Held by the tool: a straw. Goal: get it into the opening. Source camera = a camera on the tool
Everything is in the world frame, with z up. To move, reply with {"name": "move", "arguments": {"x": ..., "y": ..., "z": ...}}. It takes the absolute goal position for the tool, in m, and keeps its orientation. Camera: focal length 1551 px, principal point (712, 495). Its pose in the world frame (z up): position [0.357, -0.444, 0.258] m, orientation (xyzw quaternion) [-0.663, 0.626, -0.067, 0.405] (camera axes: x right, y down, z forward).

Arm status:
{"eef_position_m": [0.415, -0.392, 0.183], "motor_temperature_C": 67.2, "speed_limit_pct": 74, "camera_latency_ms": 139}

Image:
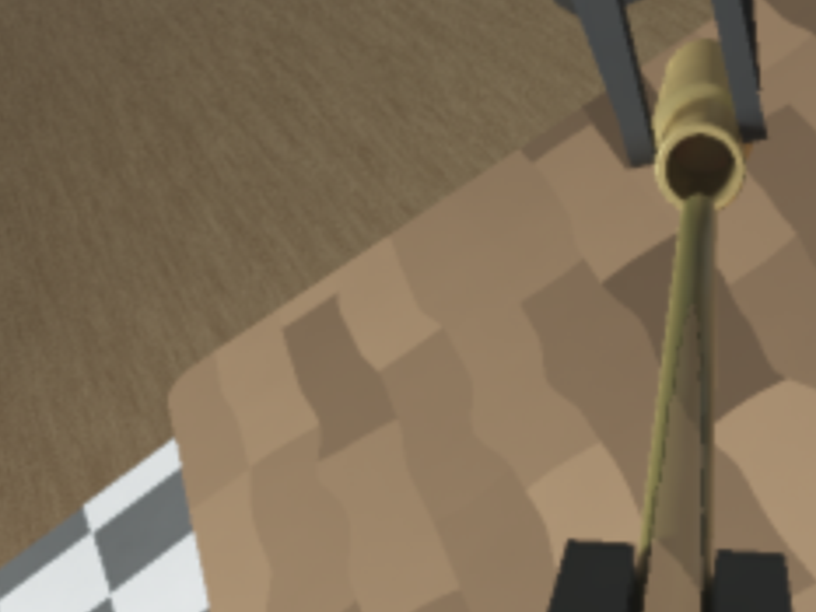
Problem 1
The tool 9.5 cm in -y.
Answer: {"name": "move", "arguments": {"x": 0.415, "y": -0.487, "z": 0.183}}
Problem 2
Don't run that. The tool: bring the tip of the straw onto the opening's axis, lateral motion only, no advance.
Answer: {"name": "move", "arguments": {"x": 0.416, "y": -0.392, "z": 0.184}}
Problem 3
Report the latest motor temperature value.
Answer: 67.2 C
